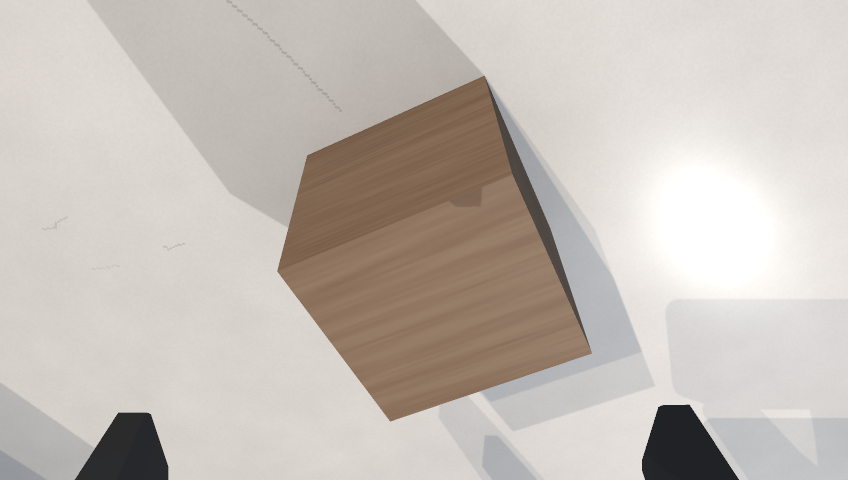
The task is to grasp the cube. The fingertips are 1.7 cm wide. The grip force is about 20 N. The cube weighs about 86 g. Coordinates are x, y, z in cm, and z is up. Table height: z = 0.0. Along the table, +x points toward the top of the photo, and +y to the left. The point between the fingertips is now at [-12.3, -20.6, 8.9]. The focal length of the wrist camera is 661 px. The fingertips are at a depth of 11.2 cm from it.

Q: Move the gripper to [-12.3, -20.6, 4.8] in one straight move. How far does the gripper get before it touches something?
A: All the way

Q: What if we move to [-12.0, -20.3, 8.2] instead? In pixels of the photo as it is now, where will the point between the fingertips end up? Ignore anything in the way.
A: [390, 395]

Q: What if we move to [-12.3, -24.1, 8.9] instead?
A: [612, 433]

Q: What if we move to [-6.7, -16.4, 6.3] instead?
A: [122, 63]

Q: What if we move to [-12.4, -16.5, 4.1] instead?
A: [226, 272]
